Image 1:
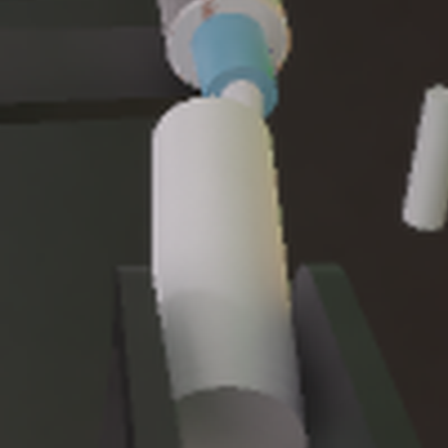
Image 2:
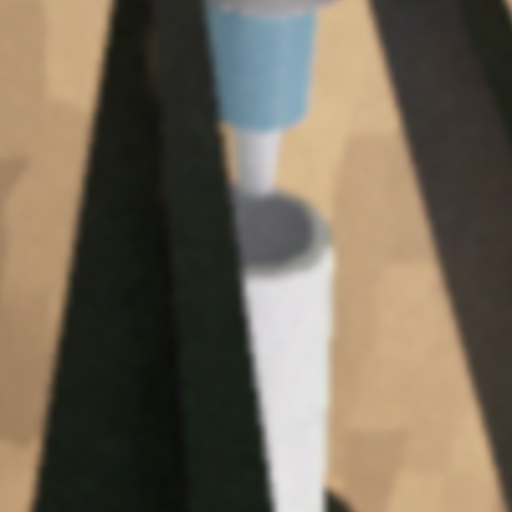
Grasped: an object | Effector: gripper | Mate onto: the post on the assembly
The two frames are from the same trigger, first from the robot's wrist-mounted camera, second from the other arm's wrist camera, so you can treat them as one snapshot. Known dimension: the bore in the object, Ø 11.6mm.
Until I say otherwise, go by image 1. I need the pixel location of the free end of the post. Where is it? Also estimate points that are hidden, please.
(250, 135)
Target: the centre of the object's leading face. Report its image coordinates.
(211, 144)
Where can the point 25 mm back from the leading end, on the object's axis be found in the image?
(218, 273)
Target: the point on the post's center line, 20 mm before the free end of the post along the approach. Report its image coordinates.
(273, 235)
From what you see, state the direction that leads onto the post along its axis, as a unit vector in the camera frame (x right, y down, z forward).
[-0.01, -0.48, 0.88]
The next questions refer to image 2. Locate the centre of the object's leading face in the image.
(250, 226)
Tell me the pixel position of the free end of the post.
(254, 185)
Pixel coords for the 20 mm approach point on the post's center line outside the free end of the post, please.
(247, 367)
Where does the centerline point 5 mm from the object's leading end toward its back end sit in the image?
(249, 277)
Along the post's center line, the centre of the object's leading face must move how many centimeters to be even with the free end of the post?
0.07 cm
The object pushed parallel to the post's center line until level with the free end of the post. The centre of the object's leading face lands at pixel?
(250, 220)
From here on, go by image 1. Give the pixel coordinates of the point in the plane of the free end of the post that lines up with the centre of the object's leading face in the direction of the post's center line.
(210, 141)
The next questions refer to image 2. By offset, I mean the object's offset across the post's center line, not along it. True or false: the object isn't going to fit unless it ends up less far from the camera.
False
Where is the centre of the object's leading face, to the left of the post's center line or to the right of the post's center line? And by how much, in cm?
0.02 cm left
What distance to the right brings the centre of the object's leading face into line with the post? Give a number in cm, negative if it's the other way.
0.02
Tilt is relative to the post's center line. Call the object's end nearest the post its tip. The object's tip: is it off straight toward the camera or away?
Away, by 4°.
